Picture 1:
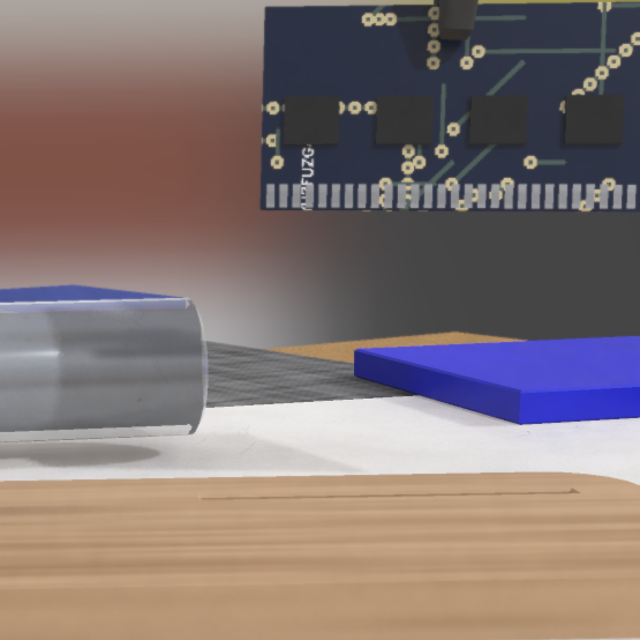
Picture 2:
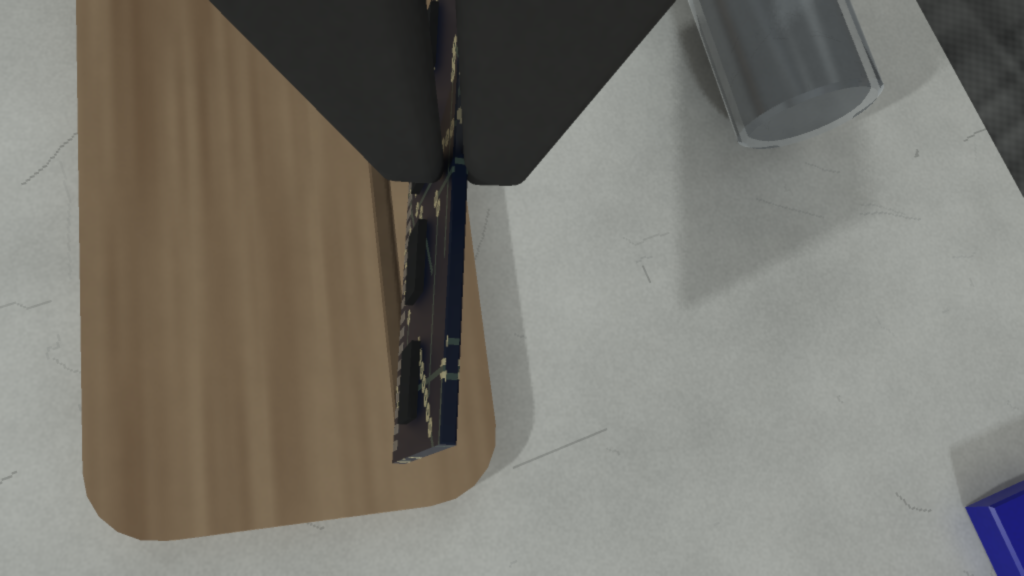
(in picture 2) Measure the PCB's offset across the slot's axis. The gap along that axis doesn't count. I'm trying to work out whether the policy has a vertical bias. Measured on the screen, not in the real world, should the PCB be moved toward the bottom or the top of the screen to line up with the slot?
Top
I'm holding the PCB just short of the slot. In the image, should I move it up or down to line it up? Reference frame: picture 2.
up
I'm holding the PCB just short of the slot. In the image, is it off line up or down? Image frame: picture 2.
down
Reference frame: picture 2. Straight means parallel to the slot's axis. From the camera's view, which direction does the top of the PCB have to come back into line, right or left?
Left
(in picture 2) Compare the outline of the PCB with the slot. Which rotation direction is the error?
Clockwise
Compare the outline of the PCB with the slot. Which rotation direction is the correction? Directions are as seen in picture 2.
Counterclockwise
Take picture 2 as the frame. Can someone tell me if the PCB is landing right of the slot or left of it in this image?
It's landing right of it.
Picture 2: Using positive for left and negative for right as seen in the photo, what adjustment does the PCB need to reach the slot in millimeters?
+0.8 mm
